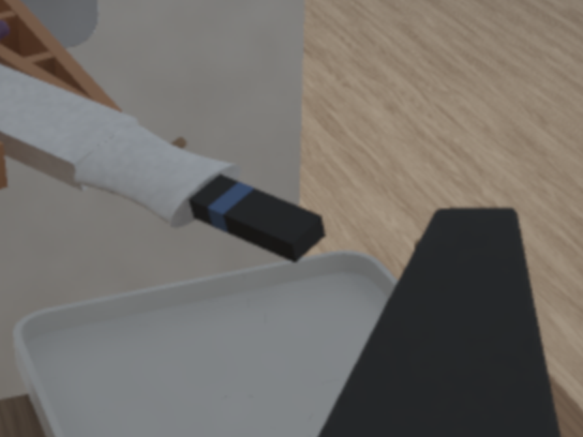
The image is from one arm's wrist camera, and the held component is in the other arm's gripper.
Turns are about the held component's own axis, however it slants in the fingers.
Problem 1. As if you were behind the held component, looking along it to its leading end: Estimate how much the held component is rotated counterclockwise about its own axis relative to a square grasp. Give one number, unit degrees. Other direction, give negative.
-15
